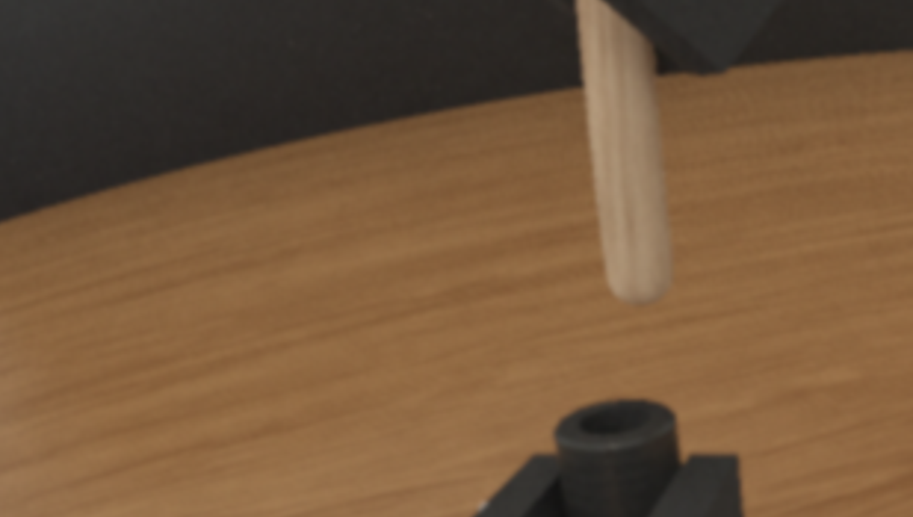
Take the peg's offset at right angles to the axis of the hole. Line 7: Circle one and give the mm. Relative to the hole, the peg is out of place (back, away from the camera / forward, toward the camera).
Back, away from the camera, 2 mm
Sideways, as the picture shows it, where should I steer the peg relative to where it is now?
Further left
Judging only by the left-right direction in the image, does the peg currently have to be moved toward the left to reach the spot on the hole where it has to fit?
Yes
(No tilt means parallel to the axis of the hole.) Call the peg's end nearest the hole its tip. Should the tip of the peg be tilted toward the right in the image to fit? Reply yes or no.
no
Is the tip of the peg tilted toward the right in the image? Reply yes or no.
yes
